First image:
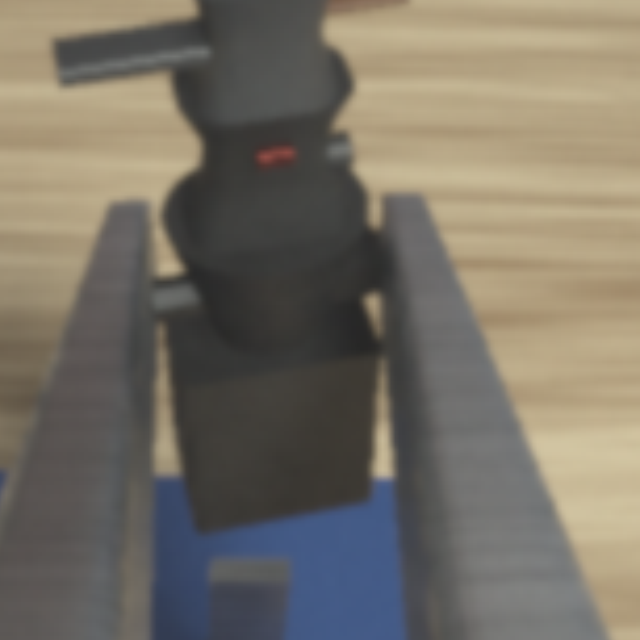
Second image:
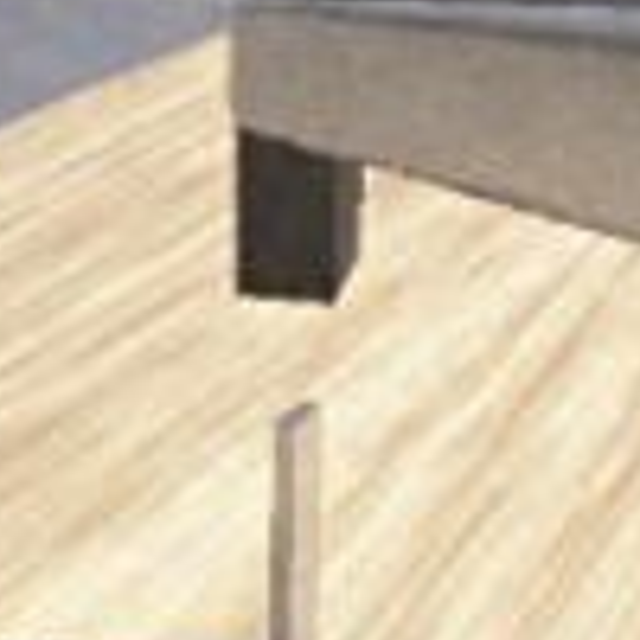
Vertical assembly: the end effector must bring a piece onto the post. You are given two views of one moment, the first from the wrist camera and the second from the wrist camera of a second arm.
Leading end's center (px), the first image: x=272, y=471
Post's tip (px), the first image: x=250, y=569
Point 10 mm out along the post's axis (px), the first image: x=254, y=514
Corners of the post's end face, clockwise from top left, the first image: x=210, y=557, x=290, y=558, x=290, y=581, x=210, y=580
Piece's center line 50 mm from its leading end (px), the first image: x=261, y=60
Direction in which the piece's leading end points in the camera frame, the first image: [0.01, 0.71, 0.71]
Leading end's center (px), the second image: x=298, y=275
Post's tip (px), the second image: x=298, y=412
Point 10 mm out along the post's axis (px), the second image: x=300, y=329
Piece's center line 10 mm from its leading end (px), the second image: x=299, y=191
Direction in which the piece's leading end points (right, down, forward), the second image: [-0.01, 0.94, 0.35]
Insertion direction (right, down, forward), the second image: [-0.02, 0.96, 0.29]
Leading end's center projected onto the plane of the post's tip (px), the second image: x=295, y=406
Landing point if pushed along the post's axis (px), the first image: x=264, y=562
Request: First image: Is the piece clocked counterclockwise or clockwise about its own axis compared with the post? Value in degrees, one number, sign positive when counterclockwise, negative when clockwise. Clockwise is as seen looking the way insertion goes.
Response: 11
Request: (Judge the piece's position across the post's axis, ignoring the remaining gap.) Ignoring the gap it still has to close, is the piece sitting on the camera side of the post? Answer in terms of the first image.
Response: No
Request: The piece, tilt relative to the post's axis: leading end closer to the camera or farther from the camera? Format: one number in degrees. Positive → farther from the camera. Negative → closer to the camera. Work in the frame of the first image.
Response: 1
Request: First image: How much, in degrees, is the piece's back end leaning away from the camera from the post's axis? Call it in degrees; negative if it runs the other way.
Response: -1
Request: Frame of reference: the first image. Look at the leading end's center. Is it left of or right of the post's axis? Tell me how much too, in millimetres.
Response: Right, 1.4 mm
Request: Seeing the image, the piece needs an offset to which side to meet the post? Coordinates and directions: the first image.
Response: The left
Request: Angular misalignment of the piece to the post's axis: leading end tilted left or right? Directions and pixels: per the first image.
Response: Right
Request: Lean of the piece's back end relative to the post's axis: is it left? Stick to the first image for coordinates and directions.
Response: Yes
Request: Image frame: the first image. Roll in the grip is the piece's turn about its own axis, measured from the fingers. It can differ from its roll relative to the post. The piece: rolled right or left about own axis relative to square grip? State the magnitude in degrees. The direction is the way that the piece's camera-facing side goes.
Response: Right, 11°
